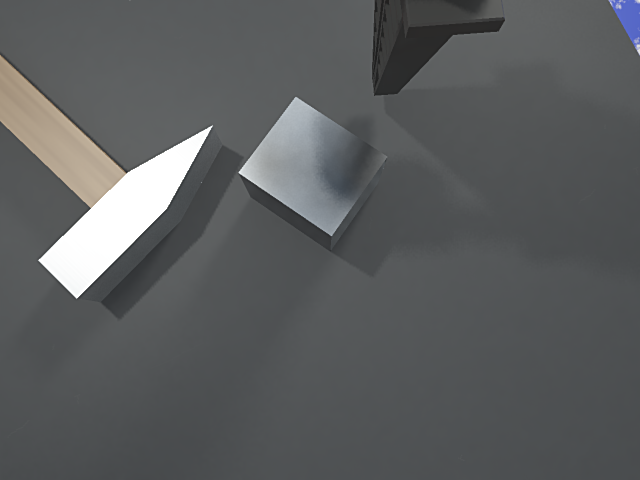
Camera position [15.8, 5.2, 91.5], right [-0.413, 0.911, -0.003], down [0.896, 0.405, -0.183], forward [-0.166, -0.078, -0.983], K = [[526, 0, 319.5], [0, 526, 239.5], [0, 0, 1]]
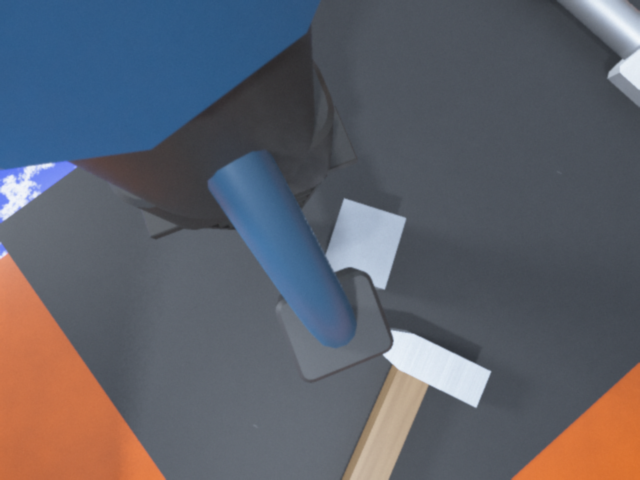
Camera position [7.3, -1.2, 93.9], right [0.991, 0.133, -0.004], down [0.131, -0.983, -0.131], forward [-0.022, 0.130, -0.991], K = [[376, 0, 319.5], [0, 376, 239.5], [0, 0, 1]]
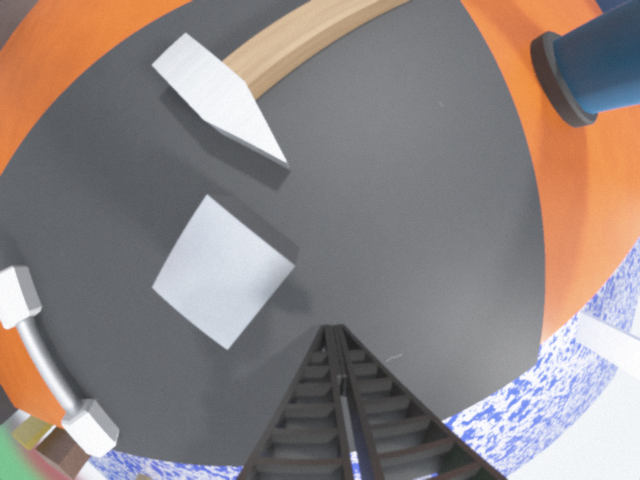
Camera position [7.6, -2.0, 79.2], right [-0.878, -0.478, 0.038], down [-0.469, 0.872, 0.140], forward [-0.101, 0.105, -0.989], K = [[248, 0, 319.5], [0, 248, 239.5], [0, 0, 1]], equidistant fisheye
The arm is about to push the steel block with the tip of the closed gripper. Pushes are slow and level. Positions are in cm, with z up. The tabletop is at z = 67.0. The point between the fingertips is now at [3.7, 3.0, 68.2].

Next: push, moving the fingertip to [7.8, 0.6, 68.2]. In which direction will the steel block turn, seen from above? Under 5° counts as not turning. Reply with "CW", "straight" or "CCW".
CCW
